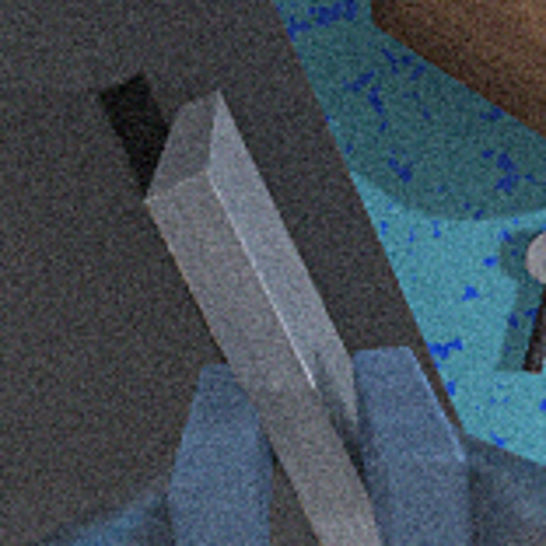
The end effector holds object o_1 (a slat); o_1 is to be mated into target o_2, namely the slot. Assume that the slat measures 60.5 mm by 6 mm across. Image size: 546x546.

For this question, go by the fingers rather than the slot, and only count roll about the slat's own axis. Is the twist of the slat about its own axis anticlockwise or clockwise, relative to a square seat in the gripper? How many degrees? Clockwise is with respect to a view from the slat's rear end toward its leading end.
20 degrees anticlockwise
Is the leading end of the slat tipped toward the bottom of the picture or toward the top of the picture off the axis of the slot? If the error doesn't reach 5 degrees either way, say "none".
none
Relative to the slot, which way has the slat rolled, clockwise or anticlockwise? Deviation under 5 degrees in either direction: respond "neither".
neither
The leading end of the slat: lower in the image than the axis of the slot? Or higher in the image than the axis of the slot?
Lower
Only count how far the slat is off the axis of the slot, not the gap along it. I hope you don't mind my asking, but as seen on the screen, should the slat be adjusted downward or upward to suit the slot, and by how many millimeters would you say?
Upward, 1.1 mm
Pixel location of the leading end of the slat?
[292, 287]
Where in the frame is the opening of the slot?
[211, 276]
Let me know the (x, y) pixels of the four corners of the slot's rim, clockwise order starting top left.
[97, 94], [141, 74], [318, 447], [276, 465]
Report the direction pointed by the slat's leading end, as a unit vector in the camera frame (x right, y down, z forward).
[-0.04, -0.23, 0.97]
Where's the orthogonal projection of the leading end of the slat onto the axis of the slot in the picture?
[211, 280]
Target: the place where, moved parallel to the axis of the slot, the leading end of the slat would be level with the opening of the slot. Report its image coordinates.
[291, 283]
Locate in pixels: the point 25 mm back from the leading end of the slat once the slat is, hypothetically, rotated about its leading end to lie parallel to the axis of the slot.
[300, 330]
